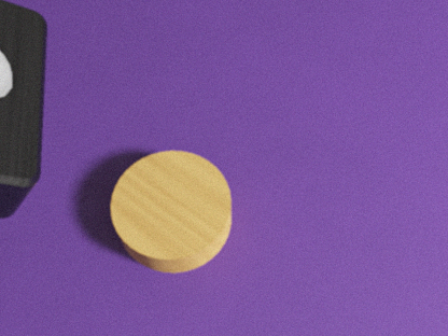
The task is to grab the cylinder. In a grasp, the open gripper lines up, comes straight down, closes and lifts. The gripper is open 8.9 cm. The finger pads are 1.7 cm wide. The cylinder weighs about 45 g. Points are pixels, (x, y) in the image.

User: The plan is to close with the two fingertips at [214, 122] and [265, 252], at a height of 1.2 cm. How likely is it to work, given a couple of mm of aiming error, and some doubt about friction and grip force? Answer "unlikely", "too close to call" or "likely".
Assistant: unlikely
